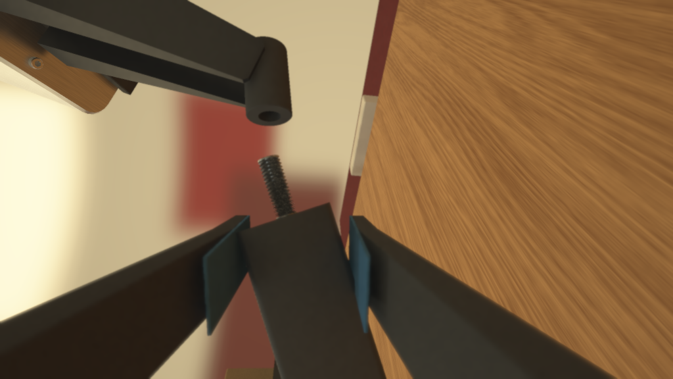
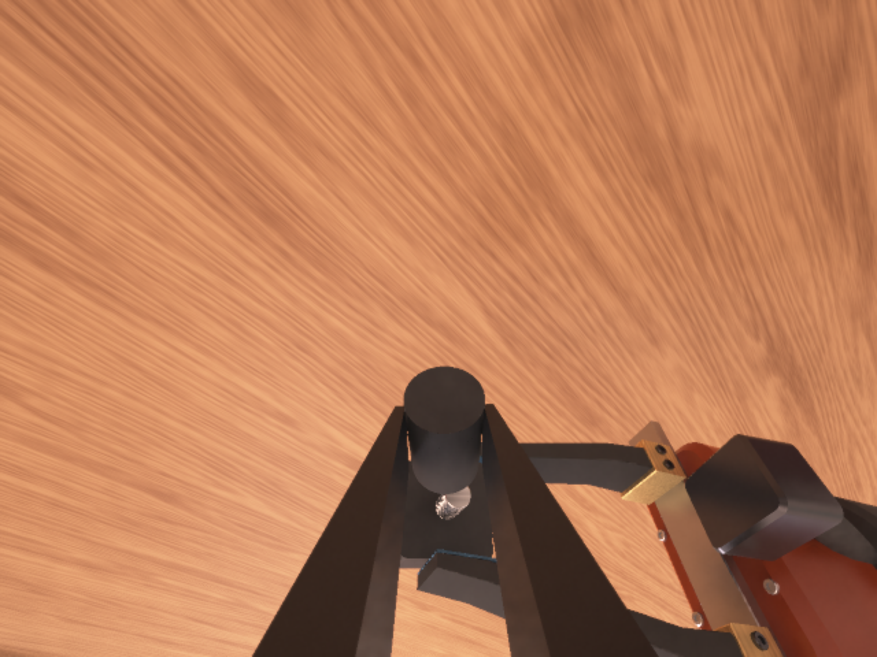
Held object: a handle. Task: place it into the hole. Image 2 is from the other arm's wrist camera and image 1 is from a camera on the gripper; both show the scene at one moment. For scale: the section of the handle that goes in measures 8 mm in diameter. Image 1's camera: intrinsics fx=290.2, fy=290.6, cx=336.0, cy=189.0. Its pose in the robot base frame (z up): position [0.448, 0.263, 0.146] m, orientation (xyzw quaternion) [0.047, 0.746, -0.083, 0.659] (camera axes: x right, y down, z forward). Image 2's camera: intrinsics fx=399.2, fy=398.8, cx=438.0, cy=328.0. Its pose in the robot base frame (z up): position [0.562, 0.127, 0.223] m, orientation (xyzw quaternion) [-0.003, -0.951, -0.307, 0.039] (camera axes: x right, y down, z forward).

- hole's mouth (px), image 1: (269, 116)
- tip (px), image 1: (268, 158)
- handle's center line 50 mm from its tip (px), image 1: (311, 294)
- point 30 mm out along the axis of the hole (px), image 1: (274, 193)
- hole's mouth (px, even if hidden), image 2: (445, 461)
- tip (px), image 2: (458, 494)
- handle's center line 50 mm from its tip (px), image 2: (436, 519)
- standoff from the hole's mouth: 17.9 mm
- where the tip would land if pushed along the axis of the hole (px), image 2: (459, 465)
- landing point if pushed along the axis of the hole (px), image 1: (265, 112)
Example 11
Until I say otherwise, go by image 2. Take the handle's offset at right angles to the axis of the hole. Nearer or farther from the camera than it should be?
nearer
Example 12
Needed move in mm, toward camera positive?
-0.9 mm
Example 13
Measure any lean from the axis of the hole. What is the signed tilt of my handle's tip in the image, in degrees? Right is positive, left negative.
9°
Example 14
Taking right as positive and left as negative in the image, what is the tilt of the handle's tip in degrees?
9°
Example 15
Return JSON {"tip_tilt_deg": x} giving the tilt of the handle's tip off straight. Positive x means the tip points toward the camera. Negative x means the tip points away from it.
{"tip_tilt_deg": 12}
